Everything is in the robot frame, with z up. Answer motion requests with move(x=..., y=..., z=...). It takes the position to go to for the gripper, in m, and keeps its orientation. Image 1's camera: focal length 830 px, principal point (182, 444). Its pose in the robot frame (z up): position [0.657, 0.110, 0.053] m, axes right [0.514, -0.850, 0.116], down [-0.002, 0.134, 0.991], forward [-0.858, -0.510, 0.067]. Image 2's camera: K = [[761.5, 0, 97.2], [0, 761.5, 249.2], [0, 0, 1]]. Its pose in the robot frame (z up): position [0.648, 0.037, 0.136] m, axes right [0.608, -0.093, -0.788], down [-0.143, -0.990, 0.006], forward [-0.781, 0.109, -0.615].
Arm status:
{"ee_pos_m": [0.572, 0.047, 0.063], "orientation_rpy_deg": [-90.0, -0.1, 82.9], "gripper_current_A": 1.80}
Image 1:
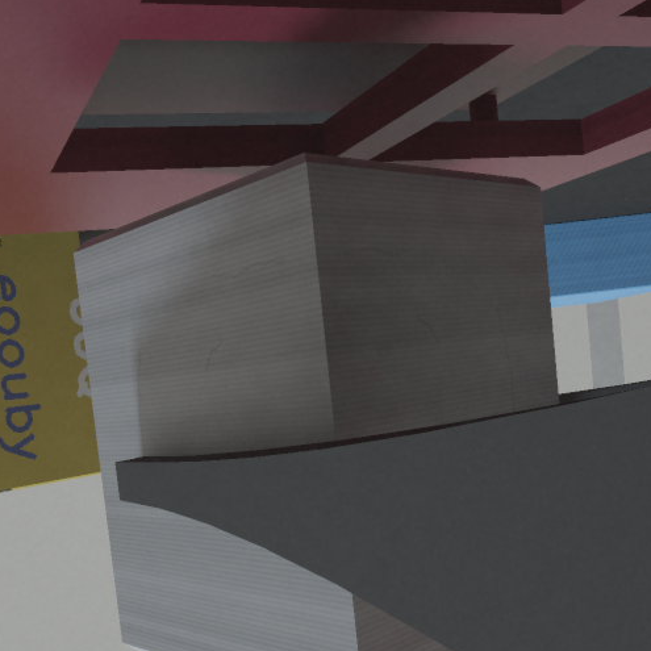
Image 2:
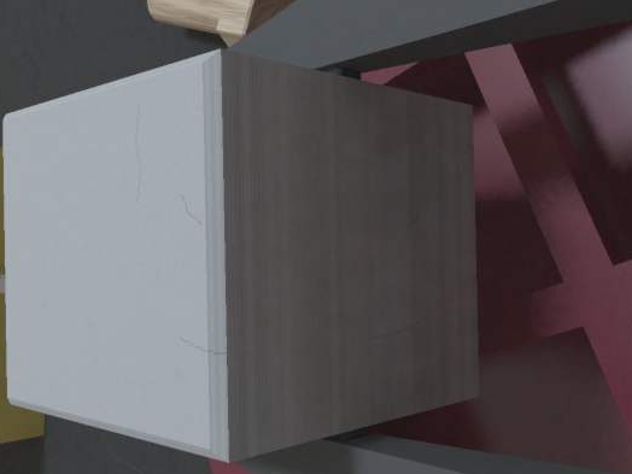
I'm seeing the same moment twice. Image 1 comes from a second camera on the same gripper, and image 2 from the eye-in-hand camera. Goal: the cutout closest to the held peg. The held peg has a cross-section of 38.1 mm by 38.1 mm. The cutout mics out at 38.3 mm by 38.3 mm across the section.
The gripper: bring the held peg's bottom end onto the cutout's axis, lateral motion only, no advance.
move(x=0.574, y=0.054, z=0.063)
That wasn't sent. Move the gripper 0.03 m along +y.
move(x=0.572, y=0.077, z=0.063)
